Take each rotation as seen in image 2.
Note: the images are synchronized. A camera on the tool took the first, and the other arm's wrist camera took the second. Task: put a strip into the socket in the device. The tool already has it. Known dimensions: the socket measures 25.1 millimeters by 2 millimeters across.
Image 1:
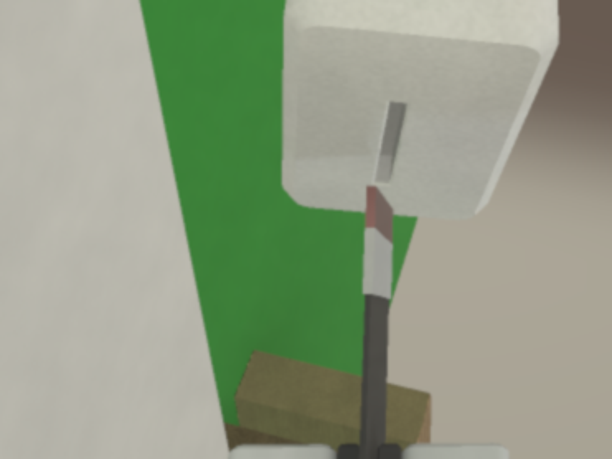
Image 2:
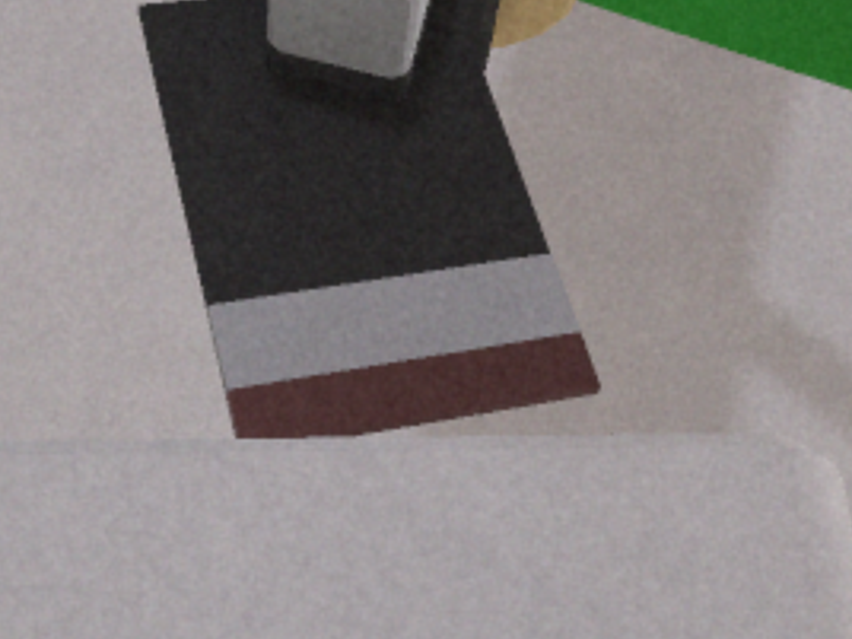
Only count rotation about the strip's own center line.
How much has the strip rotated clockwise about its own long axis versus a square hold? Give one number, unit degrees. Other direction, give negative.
5
